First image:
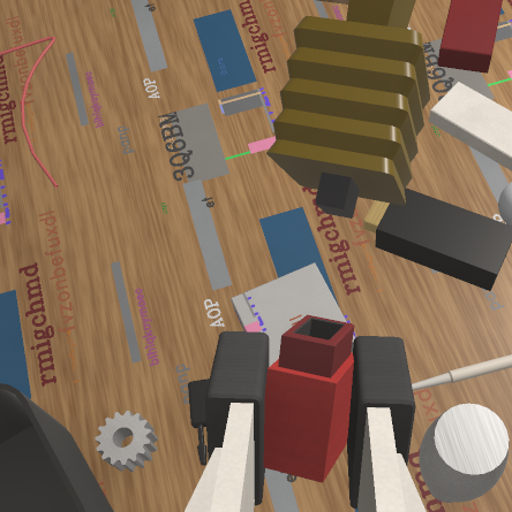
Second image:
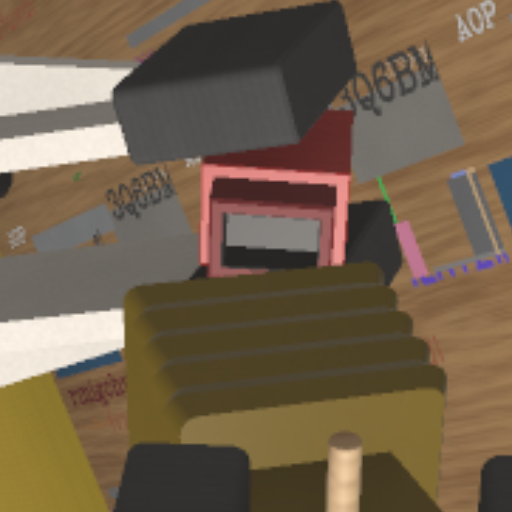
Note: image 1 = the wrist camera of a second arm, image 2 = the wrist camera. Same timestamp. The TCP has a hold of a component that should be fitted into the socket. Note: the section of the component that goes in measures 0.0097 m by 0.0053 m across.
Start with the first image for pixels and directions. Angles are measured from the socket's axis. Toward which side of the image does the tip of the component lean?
Left

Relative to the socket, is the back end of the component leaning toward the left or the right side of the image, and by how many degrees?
Toward the right side, 6 degrees

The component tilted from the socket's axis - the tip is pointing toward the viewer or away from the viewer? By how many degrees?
toward, 16 degrees

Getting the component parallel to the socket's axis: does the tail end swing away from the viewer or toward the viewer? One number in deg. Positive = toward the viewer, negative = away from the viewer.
16

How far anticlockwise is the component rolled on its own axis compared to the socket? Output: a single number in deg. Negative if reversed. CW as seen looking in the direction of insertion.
2

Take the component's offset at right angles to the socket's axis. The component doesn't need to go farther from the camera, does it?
Yes, it does.

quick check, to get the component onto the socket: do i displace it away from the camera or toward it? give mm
away from the camera, 2 mm
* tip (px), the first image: (334, 211)
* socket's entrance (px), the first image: (319, 328)
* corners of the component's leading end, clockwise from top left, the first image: (315, 204), (343, 209), (351, 218), (325, 213)
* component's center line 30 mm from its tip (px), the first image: (371, 45)
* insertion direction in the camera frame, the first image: [-0.11, 0.94, 0.31]
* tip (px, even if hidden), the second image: (242, 338)
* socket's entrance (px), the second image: (270, 243)
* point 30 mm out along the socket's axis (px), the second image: (253, 370)
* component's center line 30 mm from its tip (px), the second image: (316, 500)
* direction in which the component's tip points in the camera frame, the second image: [-0.29, -0.54, 0.79]
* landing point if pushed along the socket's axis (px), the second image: (256, 246)
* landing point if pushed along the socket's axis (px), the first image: (319, 330)

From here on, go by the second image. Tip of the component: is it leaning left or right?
Left.

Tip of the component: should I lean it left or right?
Right.
